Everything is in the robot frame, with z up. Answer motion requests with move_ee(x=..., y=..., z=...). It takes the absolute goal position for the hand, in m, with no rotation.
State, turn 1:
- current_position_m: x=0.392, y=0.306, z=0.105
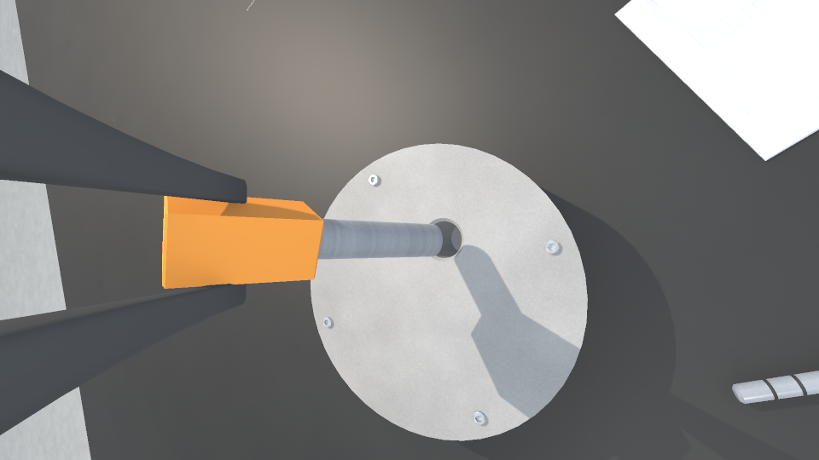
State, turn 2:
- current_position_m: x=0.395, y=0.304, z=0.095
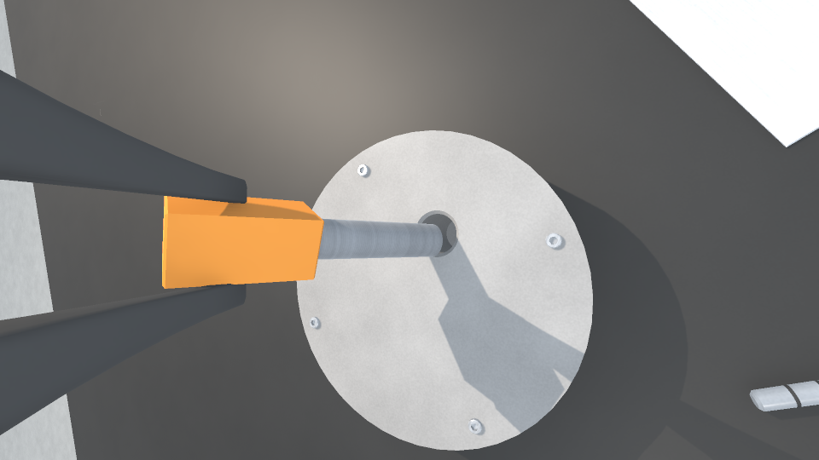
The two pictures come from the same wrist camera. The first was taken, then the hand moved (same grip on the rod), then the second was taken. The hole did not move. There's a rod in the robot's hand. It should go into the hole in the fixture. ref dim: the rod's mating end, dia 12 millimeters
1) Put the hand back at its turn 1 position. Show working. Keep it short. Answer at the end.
Now at x=0.395, y=0.304, z=0.095
Move by x=-0.003, y=0.002, z=0.010
x: 0.395 - 0.003 = 0.392
y: 0.304 + 0.002 = 0.306
z: 0.095 + 0.010 = 0.105
Answer: move_ee(x=0.392, y=0.306, z=0.105)
